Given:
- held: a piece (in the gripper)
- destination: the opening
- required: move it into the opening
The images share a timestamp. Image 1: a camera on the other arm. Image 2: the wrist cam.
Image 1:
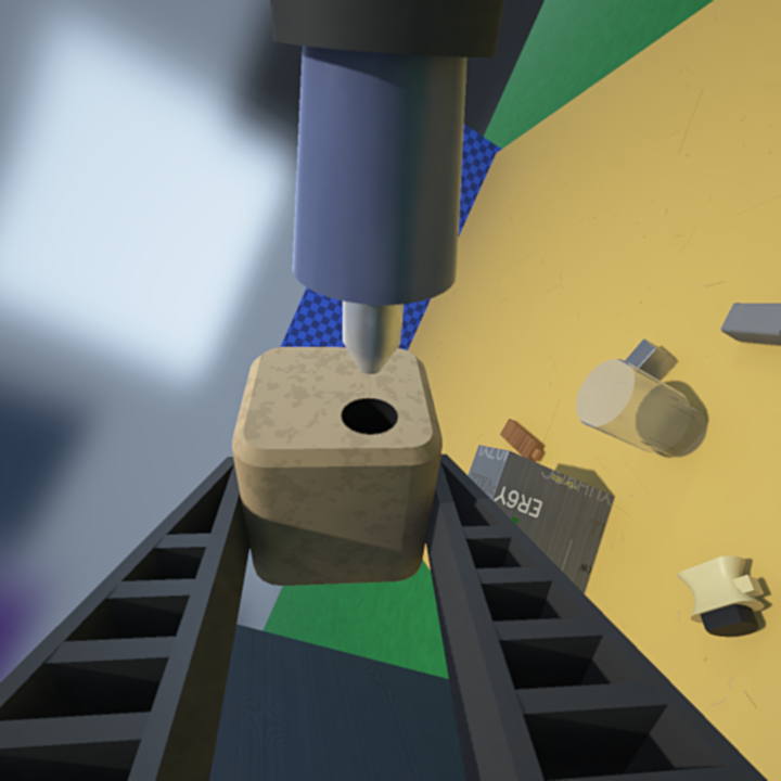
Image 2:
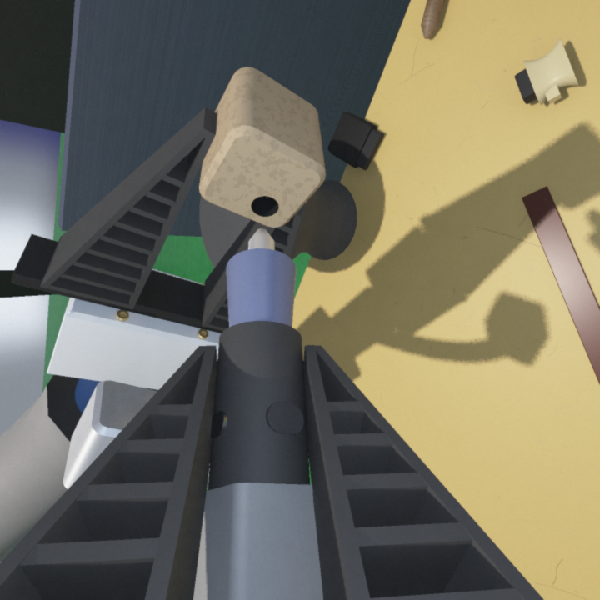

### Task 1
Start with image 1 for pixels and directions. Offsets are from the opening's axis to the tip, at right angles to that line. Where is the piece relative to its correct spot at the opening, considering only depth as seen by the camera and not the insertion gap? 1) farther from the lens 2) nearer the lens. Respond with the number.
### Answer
2
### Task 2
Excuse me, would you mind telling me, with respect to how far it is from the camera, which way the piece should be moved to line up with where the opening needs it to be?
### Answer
Farther from the camera
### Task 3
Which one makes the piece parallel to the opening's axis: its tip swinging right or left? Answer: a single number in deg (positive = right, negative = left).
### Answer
0
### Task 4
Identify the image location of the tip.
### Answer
x=370, y=368
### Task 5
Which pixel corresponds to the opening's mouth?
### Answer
x=369, y=415
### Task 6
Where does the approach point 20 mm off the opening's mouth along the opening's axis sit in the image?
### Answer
x=375, y=284
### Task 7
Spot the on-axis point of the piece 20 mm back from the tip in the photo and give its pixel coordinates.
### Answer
x=377, y=209
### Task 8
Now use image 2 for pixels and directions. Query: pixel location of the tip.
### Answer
x=261, y=231
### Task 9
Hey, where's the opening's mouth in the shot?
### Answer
x=265, y=206
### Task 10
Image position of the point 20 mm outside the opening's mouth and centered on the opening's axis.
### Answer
x=264, y=260
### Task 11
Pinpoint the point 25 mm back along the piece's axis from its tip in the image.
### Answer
x=261, y=308
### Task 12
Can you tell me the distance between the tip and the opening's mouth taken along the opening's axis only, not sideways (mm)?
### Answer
9.0
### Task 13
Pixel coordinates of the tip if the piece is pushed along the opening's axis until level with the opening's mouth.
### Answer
x=262, y=208
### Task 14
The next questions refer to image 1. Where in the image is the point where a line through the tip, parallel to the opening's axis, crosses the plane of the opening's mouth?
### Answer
x=367, y=421
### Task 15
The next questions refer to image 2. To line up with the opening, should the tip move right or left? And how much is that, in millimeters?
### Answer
0.9 mm right
